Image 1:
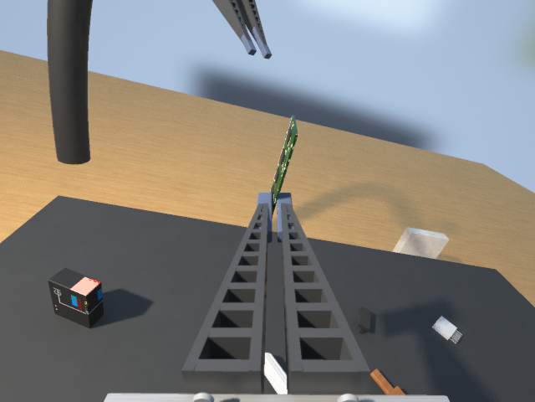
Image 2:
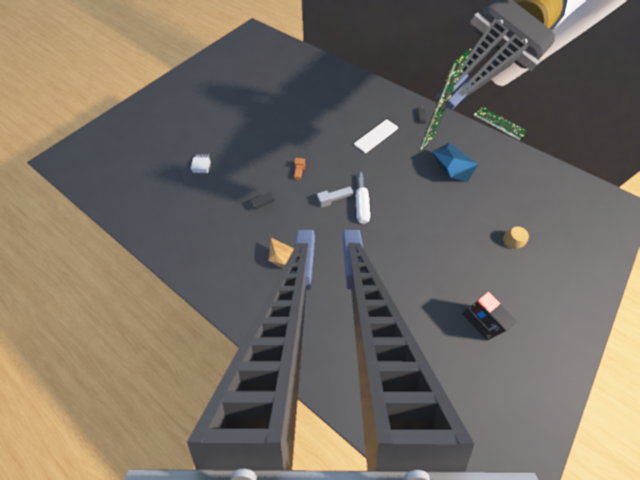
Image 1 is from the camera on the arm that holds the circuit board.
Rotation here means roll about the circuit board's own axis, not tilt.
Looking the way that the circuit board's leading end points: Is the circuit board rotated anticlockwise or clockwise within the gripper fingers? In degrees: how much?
14 deg clockwise
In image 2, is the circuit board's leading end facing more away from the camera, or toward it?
toward
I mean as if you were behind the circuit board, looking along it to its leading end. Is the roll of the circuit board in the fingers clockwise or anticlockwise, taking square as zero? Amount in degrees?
14 deg clockwise
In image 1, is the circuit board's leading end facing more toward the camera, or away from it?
away
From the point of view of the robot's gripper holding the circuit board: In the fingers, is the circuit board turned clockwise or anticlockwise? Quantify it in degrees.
14 deg clockwise
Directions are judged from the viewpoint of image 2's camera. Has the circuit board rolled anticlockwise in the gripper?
yes
